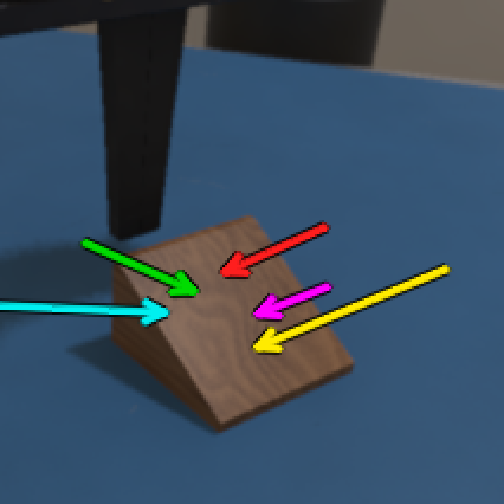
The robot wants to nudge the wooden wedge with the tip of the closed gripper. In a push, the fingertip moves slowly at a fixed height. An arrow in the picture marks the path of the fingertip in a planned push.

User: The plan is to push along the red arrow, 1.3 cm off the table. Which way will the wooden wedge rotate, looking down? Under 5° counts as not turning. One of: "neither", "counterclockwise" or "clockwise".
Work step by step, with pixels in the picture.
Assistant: The push goes from (324, 227) to (225, 271).
In the picture, it goes mostly left.
The center of mass is at (219, 317). Projected to the push's height, it's at (221, 299).
The push's line passes above the center of mass.
Pushing left, above the center of mass, turns it counterclockwise.
Answer: counterclockwise
